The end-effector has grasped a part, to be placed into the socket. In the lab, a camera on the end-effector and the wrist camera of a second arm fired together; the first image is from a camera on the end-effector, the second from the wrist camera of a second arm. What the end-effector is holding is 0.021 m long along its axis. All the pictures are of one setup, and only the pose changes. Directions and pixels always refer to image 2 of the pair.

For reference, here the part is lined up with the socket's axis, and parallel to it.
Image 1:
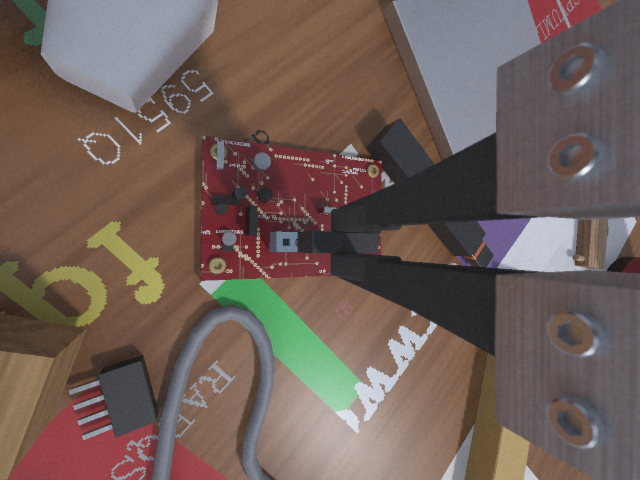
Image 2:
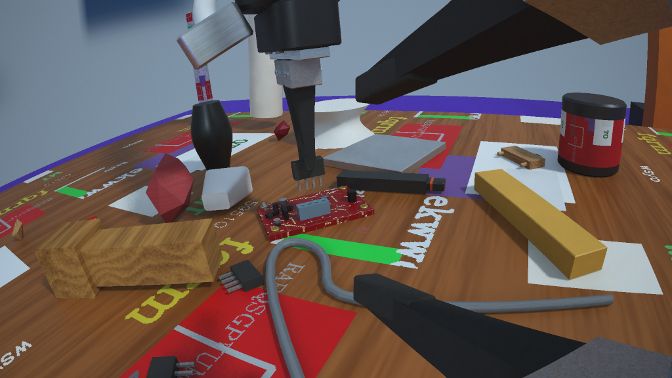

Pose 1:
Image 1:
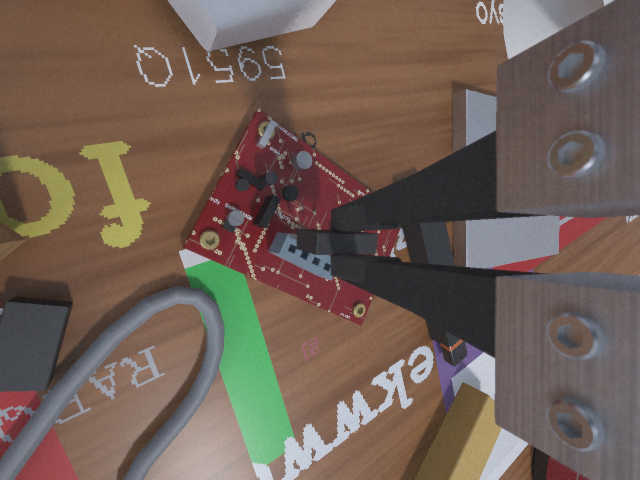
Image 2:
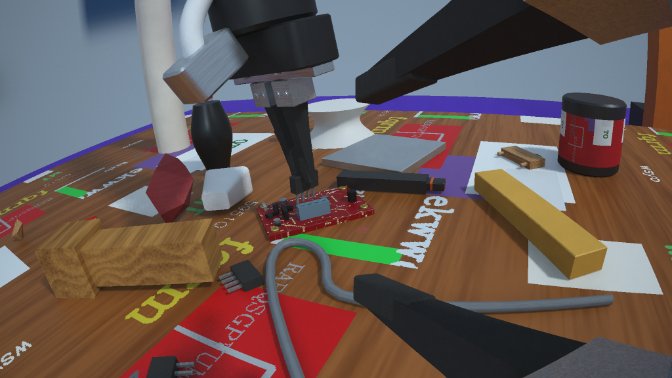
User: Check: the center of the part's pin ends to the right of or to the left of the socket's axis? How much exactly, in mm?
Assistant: Left, 4.6 mm

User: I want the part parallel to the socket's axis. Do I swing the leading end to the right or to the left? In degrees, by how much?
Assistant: Right, 4°

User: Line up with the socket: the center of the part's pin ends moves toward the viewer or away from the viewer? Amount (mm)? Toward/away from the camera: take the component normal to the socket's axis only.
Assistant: Toward, 5.8 mm
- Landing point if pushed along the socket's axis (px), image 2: (305, 200)
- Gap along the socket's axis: 0.4 mm

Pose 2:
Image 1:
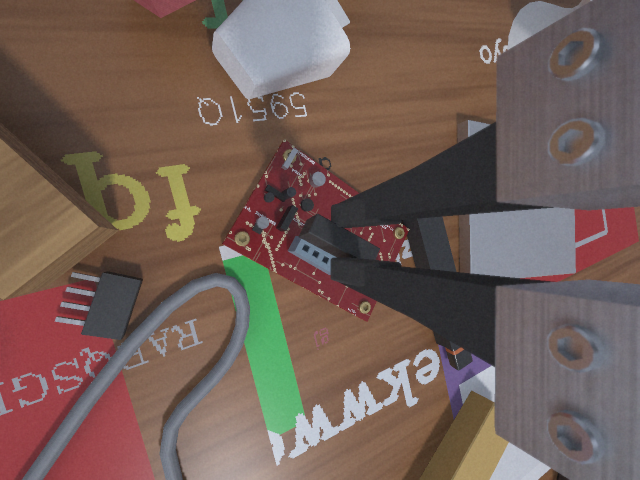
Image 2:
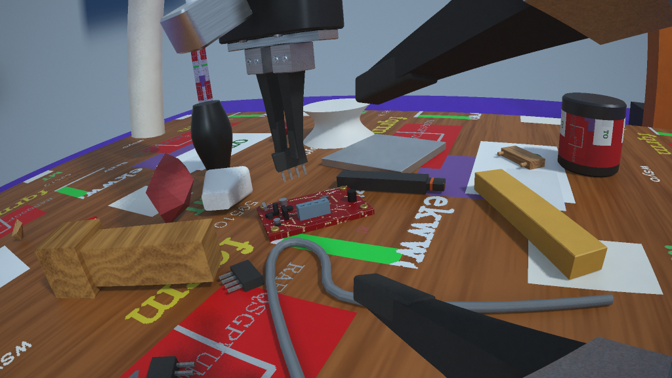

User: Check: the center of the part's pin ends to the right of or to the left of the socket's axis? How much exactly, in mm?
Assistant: Left, 9.4 mm

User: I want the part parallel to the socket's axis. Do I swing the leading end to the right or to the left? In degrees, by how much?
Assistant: Left, 7°

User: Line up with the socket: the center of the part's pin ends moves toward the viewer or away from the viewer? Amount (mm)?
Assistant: Away, 2.4 mm
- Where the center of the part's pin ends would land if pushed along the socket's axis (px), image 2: (299, 206)
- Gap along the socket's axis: 21.4 mm

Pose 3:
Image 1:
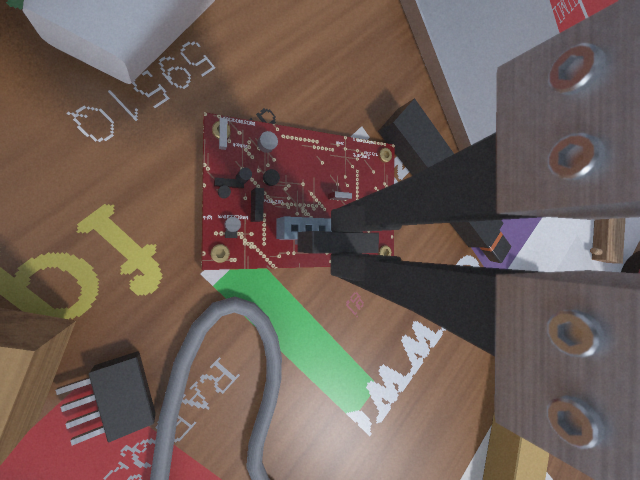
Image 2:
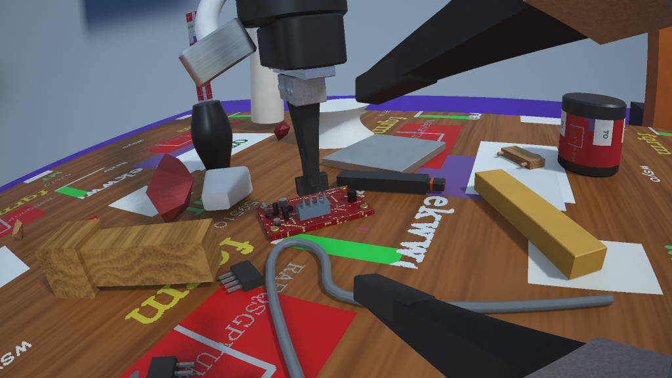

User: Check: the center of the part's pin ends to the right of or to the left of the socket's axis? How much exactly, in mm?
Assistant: Right, 1.3 mm

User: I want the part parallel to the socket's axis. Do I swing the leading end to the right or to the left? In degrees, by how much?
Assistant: 0°

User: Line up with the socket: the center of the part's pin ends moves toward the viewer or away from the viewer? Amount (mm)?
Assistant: Away, 4.6 mm
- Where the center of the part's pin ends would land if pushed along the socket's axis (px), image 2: (314, 205)
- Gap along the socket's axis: 1.6 mm

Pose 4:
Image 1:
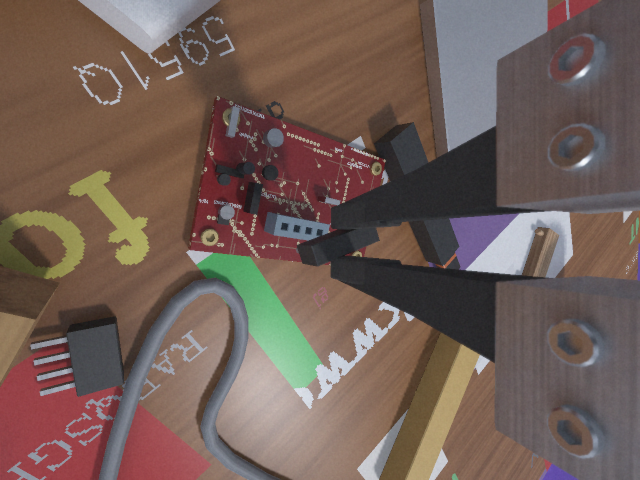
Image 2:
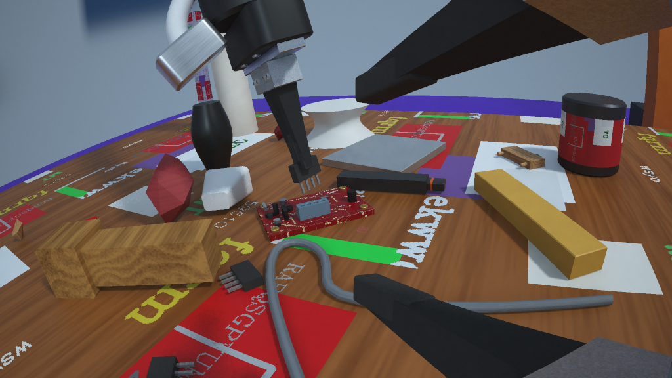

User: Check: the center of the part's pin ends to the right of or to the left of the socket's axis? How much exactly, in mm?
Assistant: Right, 0.7 mm

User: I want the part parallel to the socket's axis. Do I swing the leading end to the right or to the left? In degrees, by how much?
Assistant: Left, 11°

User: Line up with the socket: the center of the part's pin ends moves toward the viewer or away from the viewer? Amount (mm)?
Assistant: Away, 2.6 mm
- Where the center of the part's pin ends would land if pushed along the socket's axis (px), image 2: (313, 204)
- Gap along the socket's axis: 12.1 mm

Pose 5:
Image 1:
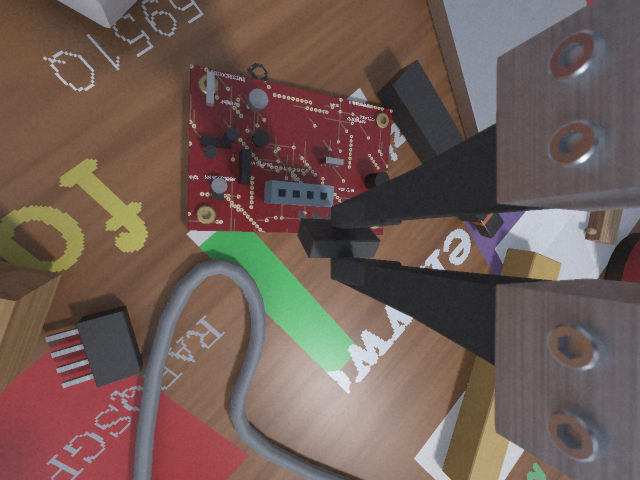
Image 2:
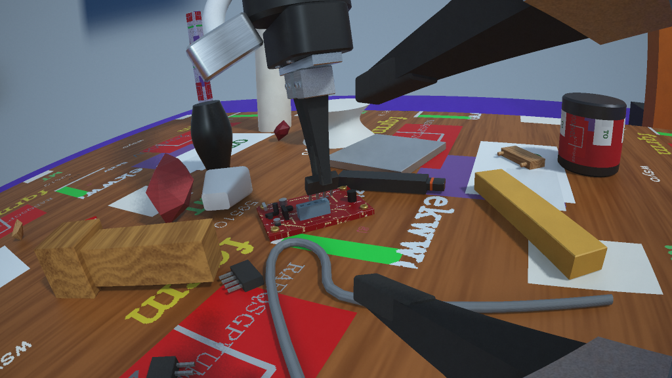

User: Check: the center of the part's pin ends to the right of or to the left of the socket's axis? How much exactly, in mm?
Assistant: Right, 6.1 mm

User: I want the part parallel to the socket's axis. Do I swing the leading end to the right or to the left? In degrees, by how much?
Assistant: Right, 7°

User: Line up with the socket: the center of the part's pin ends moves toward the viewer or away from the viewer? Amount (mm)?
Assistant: Away, 5.0 mm
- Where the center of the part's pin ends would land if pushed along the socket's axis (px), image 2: (321, 204)
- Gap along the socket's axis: 5.5 mm
